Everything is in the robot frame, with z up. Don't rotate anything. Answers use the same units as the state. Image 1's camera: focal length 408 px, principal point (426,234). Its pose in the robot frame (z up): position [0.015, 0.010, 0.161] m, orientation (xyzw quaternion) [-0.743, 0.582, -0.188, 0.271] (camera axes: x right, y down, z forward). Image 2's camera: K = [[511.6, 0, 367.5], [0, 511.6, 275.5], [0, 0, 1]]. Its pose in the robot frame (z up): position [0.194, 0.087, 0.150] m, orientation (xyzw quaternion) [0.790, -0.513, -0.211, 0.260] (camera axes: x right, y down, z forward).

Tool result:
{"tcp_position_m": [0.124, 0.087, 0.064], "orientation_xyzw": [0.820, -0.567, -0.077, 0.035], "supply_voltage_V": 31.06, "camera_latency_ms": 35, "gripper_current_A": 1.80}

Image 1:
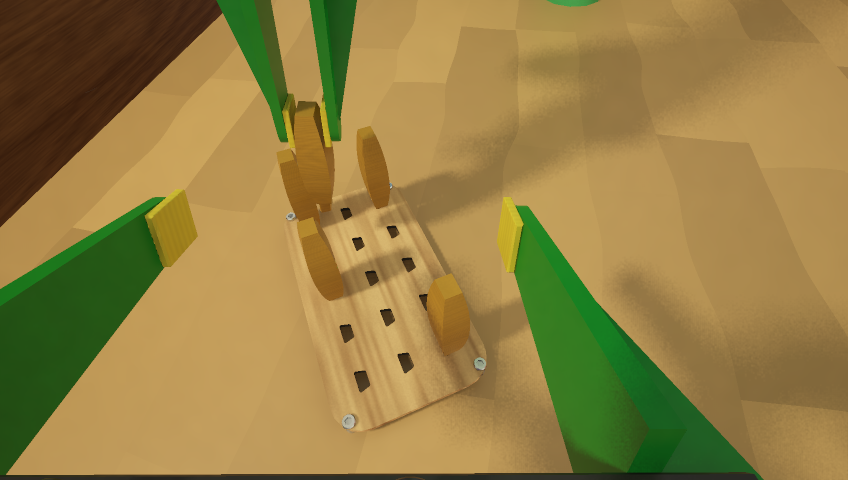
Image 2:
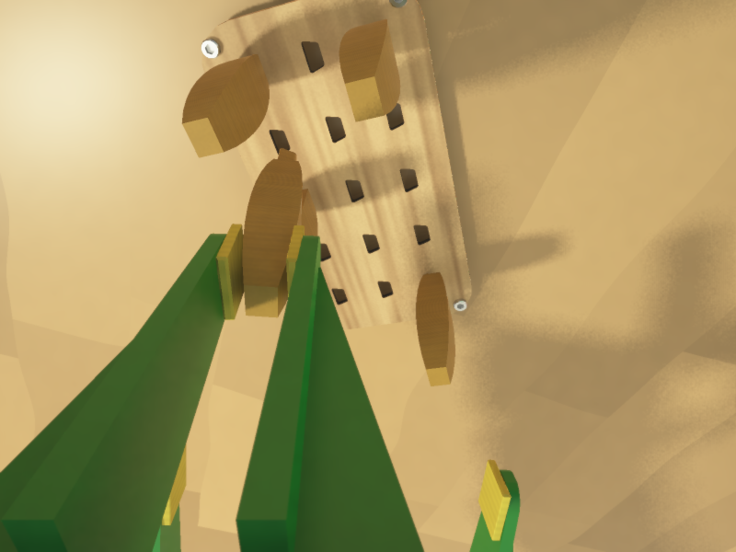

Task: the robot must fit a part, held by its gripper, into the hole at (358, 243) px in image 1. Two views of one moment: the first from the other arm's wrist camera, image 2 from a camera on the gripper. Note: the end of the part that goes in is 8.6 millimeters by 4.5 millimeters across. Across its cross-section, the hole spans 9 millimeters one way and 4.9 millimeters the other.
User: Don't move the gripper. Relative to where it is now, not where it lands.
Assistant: [0.000, 0.000, 0.000]
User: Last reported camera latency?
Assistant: 35 ms
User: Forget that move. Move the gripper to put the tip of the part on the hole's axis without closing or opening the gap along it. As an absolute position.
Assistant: [0.126, 0.077, 0.064]
